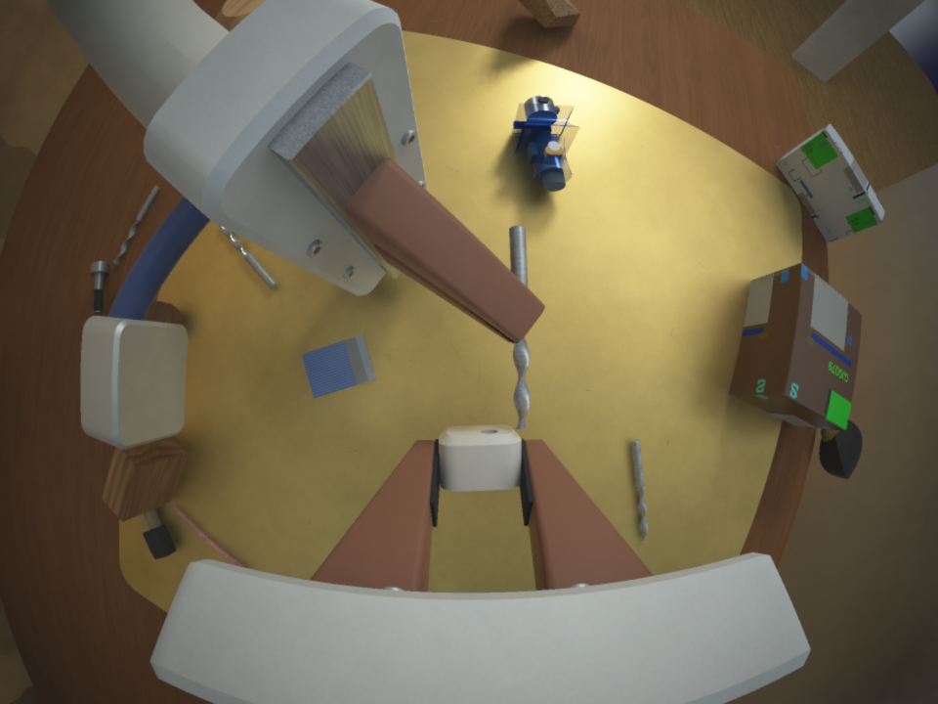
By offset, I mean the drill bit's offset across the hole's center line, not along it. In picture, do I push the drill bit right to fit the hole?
No
